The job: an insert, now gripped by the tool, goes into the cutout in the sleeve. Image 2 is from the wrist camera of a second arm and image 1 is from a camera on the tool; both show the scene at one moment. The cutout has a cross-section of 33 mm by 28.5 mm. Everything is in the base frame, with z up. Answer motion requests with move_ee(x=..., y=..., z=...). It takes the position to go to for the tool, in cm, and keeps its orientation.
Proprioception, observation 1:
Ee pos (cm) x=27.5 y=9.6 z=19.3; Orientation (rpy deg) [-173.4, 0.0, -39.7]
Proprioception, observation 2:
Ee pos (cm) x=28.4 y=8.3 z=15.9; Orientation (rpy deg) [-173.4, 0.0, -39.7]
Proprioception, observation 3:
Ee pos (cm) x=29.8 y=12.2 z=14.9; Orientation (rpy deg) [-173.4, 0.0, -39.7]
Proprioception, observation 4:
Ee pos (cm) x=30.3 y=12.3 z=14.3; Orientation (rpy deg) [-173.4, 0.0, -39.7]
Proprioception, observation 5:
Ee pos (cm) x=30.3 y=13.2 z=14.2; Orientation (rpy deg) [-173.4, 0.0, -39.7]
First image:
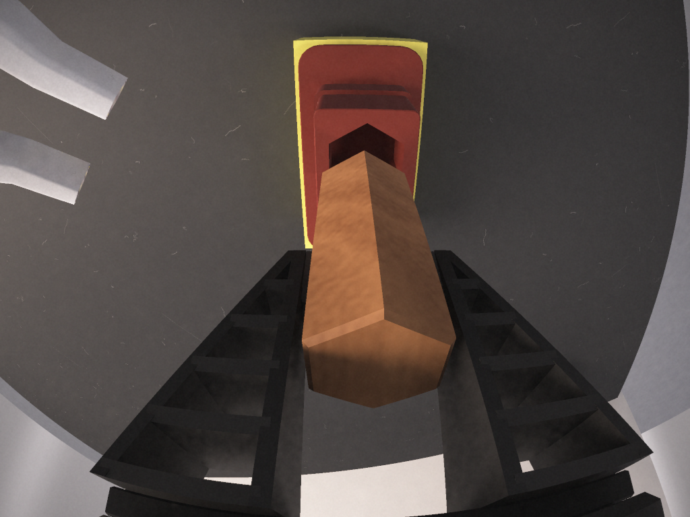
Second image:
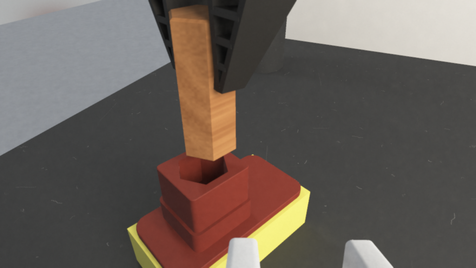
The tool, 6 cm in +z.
move_ee(x=30.3, y=13.2, z=20.2)
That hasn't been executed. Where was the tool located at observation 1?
x=27.5 y=9.6 z=19.3
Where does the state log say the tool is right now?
x=30.3 y=13.2 z=14.2
